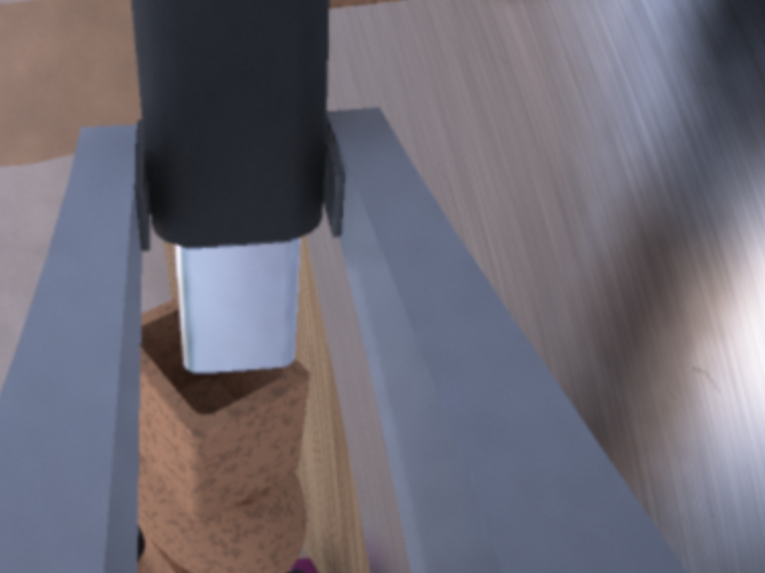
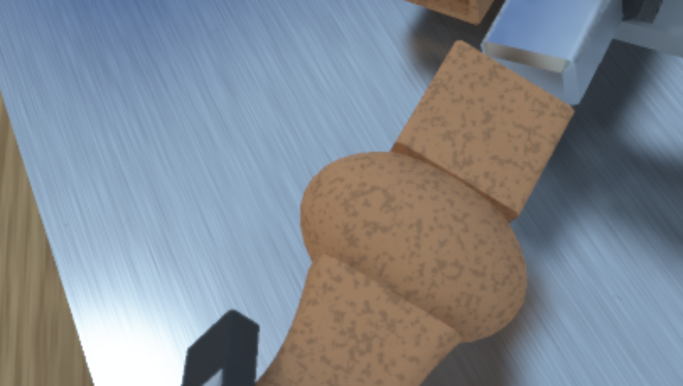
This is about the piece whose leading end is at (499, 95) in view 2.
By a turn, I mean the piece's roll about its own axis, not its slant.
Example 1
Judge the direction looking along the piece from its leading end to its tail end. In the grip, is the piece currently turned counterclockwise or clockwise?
clockwise
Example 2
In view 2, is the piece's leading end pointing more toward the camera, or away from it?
away
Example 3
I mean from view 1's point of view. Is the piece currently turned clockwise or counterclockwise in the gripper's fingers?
clockwise
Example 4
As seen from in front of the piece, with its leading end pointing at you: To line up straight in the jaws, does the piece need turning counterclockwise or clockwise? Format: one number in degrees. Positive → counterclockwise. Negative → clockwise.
25
